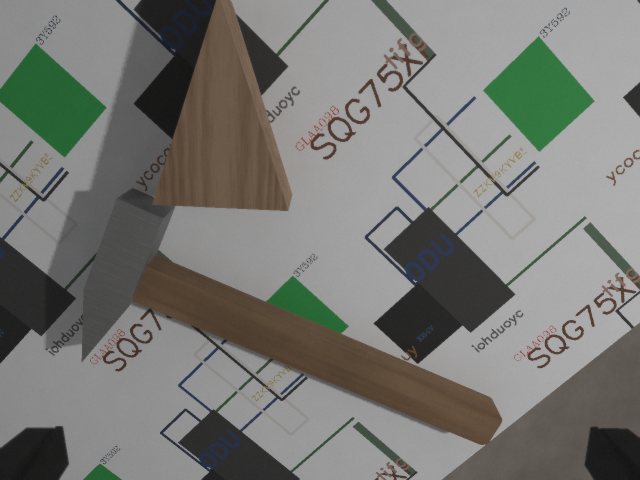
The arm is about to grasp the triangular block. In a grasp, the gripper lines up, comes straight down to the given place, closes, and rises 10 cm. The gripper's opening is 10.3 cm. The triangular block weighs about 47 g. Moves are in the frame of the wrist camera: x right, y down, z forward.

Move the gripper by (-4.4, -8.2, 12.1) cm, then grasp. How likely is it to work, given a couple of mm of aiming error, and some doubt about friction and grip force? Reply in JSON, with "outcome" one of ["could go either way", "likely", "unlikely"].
{"outcome": "could go either way"}

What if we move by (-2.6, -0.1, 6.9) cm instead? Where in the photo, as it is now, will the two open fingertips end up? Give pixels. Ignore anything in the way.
(82, 362) and (403, 362)

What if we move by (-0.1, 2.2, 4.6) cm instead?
(134, 465) and (504, 466)
